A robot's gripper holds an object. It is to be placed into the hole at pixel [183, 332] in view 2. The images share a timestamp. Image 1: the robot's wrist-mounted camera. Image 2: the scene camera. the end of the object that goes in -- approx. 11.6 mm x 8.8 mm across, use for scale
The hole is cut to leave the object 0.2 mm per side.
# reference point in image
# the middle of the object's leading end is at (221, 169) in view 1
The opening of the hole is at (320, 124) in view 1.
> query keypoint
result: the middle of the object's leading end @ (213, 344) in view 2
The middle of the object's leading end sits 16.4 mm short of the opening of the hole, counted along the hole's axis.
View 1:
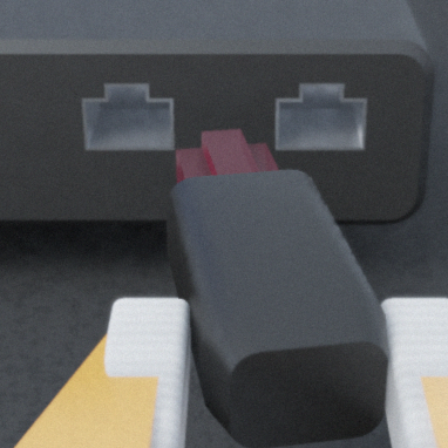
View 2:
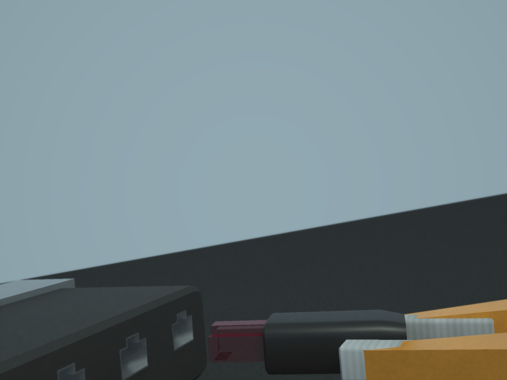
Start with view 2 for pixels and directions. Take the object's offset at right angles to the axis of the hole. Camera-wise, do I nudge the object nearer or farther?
farther
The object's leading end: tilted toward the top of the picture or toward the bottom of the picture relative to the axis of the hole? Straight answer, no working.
Down
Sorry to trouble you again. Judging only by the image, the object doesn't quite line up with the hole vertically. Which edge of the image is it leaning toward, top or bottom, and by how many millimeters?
Bottom, 3.1 mm
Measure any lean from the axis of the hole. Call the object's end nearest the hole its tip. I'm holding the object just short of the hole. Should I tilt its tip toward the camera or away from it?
Away from the camera.
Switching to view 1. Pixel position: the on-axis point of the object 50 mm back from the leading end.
(308, 395)
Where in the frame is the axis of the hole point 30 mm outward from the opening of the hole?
(335, 219)
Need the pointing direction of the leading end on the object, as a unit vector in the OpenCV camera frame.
[-0.18, -0.47, 0.87]
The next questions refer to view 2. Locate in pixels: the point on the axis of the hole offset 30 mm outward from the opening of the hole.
(278, 333)
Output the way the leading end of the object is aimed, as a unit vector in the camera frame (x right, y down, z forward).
[-0.98, 0.07, 0.19]
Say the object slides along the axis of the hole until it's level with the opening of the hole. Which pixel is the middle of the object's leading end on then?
(159, 343)
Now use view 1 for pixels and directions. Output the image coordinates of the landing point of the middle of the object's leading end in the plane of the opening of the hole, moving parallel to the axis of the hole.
(223, 121)
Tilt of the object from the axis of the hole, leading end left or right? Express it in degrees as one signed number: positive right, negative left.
-10
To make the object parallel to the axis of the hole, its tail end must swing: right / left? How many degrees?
Left, 10°
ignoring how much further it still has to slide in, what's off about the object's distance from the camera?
it's too close
